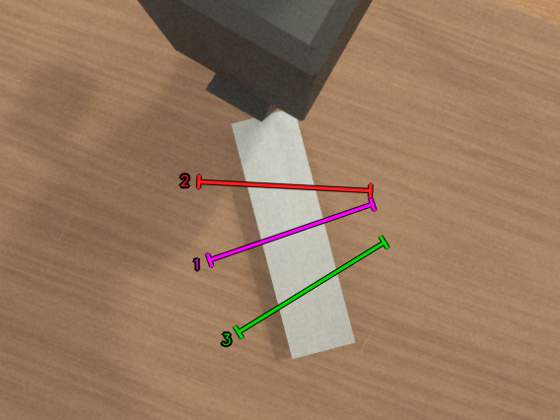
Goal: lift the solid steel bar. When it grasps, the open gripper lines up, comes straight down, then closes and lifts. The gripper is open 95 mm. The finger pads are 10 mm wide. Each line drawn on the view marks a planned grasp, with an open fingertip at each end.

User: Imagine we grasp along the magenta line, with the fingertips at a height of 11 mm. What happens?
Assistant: It's held firmly, and lifts cleanly.
